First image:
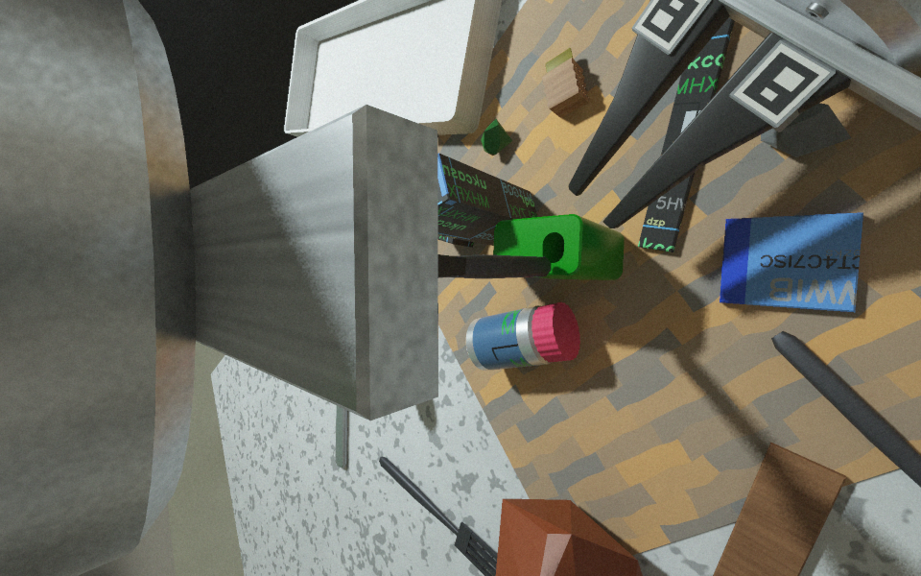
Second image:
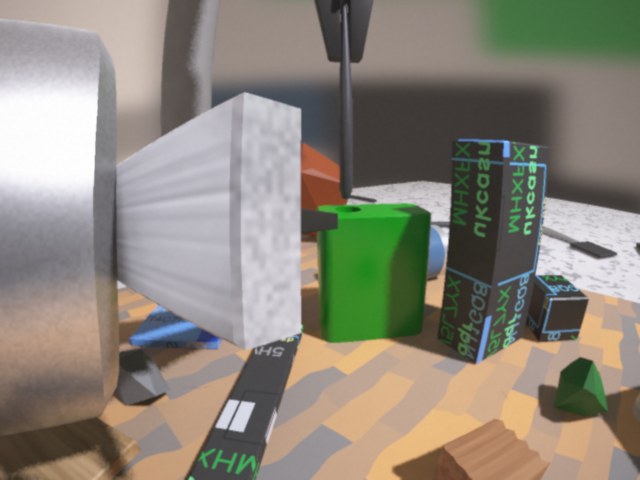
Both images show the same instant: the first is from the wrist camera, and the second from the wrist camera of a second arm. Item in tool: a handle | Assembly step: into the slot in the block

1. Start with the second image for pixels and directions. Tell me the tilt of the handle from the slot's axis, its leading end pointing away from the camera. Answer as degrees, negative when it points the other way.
-4
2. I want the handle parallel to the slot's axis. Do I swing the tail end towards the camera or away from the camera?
Towards
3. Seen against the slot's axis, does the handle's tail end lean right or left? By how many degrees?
1° right
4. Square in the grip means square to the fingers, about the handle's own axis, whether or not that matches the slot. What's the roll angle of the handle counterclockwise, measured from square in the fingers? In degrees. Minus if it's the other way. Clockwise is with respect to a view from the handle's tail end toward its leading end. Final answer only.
0
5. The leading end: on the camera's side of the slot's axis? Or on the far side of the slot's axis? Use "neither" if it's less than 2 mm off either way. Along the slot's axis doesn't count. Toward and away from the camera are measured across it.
Far side
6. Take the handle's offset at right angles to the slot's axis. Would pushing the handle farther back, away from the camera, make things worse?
Yes
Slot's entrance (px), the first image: (553, 247)
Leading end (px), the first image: (547, 266)
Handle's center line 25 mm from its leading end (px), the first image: (515, 266)
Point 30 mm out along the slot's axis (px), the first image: (516, 239)
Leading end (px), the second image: (345, 198)
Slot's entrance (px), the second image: (347, 209)
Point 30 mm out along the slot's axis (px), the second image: (346, 135)
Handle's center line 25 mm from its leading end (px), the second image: (345, 141)
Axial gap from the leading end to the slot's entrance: 3.1 mm
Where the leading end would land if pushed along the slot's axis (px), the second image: (345, 205)
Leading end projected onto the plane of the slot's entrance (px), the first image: (551, 267)
